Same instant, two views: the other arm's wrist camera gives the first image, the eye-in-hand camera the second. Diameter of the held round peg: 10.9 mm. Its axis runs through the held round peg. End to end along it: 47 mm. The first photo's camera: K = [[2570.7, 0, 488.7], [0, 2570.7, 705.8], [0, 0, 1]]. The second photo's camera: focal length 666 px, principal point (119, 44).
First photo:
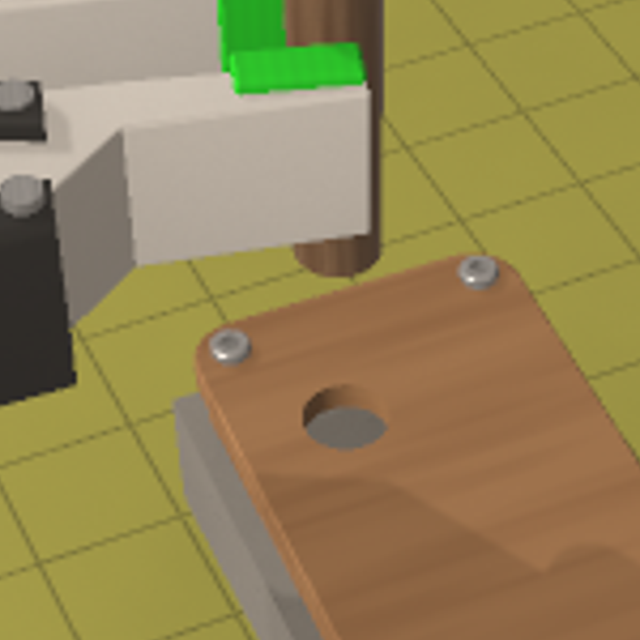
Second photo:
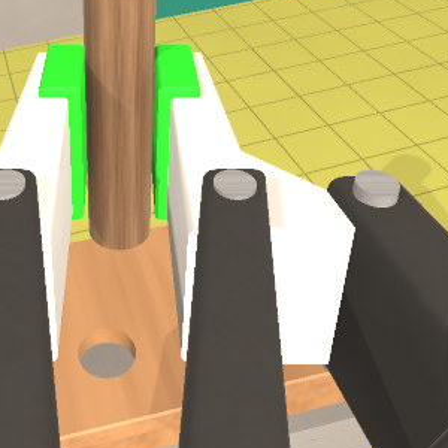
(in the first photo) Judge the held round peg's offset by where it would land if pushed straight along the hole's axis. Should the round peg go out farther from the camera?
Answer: Yes

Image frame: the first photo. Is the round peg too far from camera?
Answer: No

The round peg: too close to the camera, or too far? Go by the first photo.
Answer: Too close
